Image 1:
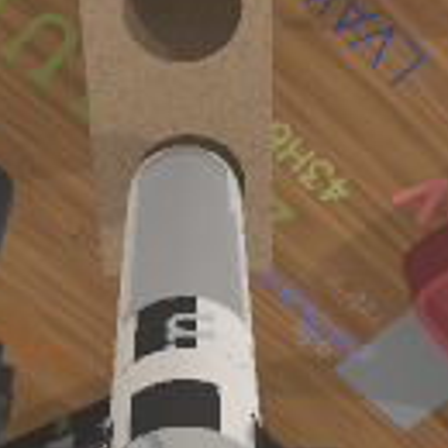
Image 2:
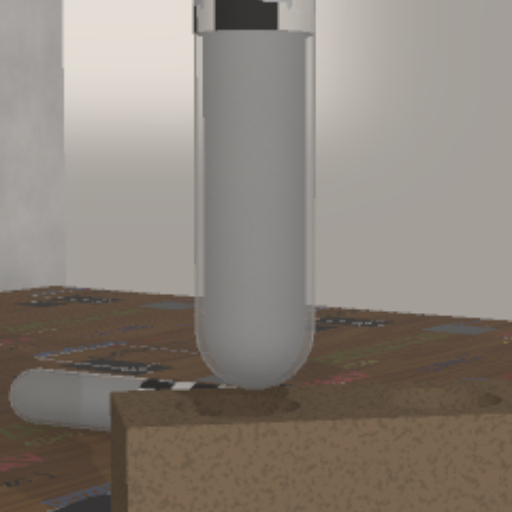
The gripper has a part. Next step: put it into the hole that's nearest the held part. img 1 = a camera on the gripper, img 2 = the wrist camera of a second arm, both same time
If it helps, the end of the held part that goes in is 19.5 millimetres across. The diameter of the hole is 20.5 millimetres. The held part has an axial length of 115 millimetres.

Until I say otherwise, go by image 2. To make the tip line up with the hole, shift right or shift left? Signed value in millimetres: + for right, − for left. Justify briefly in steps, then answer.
Tip at (254, 387), hole at (237, 405)
Gap along the axis ≈ 2.7 mm
Pushed straight in, it lands at (254, 403)
Its miss has a component of 17.4 px right
Scale that way ≈ 6.13 px/mm
Offset = 17.4 / 6.13 = 2.8 mm
Answer: -2.8
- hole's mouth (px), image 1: (189, 184)
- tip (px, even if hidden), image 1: (184, 176)
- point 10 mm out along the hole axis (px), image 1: (189, 209)
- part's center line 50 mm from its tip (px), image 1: (184, 327)
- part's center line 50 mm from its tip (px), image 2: (254, 79)
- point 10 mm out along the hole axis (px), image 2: (237, 344)
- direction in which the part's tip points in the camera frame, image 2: [0.00, 1.00, 0.09]
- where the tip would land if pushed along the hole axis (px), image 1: (184, 170)
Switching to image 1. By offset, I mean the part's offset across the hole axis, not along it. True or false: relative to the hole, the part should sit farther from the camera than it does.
True
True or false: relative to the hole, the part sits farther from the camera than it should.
False
